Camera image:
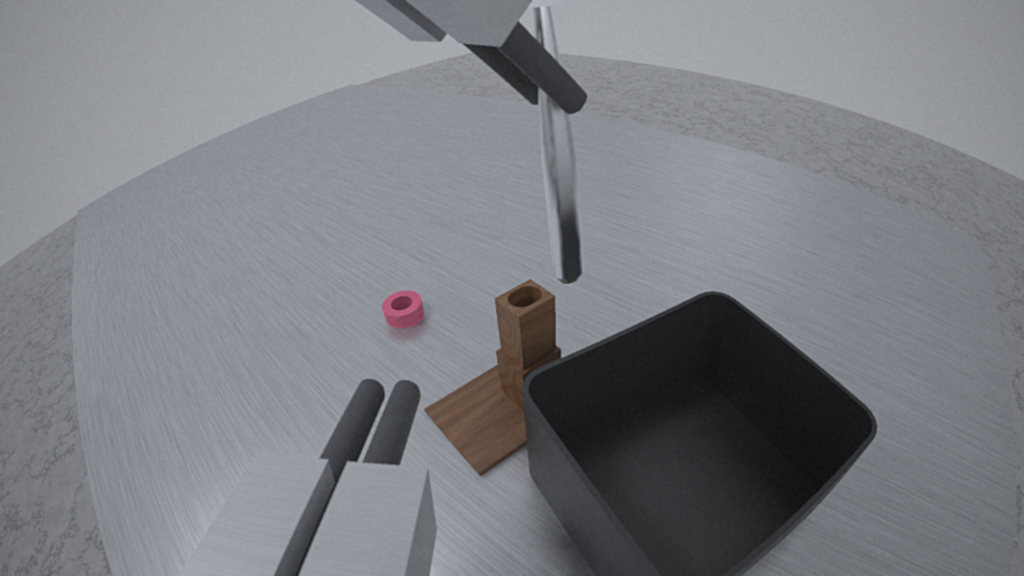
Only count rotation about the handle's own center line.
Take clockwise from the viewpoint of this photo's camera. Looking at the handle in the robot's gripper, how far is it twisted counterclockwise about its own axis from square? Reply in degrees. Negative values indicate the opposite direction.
-21
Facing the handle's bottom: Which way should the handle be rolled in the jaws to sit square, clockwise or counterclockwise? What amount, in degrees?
clockwise, 21°
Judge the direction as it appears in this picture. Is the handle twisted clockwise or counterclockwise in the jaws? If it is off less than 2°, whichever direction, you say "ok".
clockwise
